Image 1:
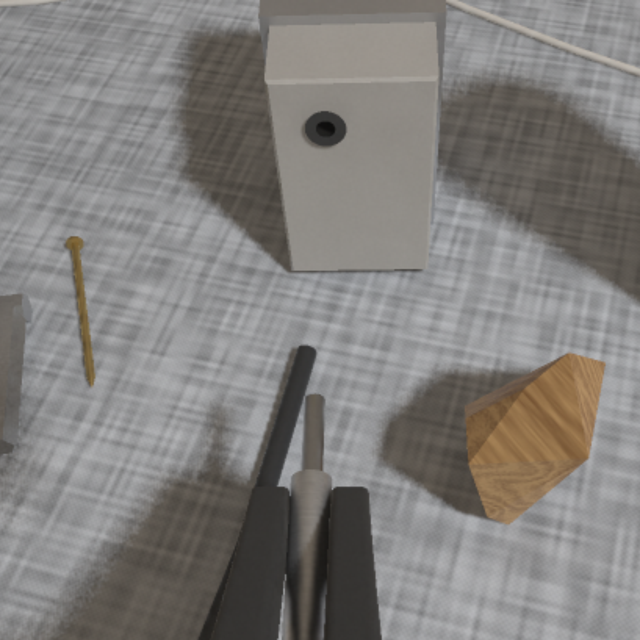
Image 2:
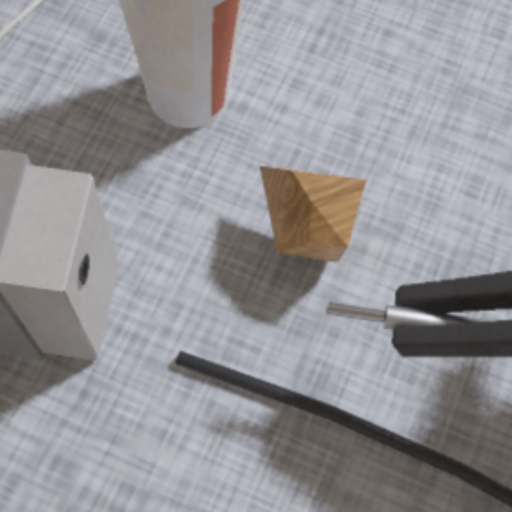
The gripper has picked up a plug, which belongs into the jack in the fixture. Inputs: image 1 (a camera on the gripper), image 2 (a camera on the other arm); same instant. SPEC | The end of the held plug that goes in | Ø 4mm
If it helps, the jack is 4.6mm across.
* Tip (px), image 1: (315, 397)
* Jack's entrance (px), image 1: (325, 129)
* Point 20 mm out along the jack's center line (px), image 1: (323, 189)
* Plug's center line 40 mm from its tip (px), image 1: (306, 594)
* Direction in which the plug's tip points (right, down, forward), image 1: [0.01, -0.87, 0.50]
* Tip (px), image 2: (326, 307)
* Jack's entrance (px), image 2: (85, 269)
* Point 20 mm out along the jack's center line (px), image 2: (149, 279)
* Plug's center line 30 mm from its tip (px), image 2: (424, 322)
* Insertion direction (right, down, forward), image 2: [-0.99, -0.15, 0.02]
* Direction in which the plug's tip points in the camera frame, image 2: [-0.99, -0.15, 0.02]
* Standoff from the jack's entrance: 74.2 mm
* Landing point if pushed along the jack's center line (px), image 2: (86, 272)
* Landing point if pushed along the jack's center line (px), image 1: (326, 135)
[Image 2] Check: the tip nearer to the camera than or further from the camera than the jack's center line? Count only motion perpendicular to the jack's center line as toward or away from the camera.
Further
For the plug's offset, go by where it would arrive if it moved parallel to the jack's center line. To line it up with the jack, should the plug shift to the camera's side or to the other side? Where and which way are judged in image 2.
the camera's side
